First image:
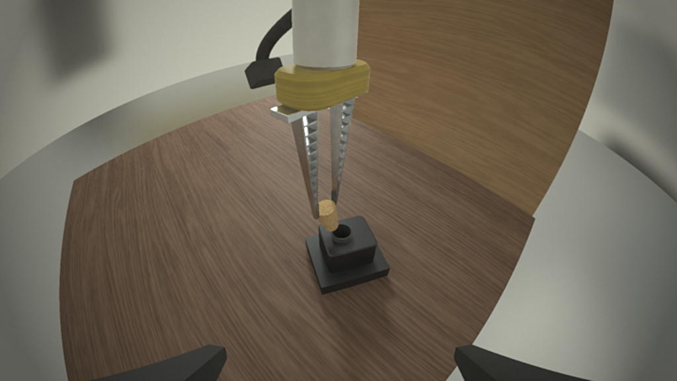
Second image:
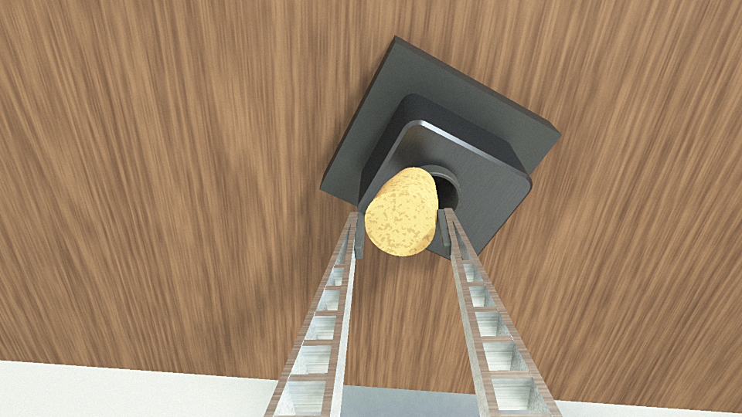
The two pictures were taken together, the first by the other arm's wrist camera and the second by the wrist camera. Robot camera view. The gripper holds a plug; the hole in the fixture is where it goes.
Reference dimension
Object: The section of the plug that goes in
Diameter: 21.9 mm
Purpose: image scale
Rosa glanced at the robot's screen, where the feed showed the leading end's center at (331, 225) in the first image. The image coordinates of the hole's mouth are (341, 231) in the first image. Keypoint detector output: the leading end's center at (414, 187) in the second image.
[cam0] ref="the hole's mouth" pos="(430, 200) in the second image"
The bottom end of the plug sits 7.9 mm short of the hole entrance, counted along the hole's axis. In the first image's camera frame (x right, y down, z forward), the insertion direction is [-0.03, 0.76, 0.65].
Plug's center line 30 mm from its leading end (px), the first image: (325, 209)
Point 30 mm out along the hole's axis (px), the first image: (342, 213)
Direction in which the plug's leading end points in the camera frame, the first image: [0.18, 0.70, 0.69]
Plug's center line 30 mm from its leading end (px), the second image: (400, 221)
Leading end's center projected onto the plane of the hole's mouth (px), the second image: (413, 178)
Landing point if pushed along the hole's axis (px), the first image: (331, 230)
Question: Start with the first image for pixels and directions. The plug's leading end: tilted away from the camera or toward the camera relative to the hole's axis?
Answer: Away
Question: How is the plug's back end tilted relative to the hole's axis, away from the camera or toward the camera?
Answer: Toward
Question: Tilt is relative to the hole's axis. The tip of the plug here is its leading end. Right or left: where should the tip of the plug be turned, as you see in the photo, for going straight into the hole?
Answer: left
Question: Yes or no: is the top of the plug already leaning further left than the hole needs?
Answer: yes
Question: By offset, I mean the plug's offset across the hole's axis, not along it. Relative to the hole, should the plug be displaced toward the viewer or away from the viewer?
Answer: Toward the viewer
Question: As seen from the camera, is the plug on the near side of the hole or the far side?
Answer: far
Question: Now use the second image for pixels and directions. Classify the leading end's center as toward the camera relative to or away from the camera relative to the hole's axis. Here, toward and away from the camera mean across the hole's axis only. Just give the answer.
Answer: Toward
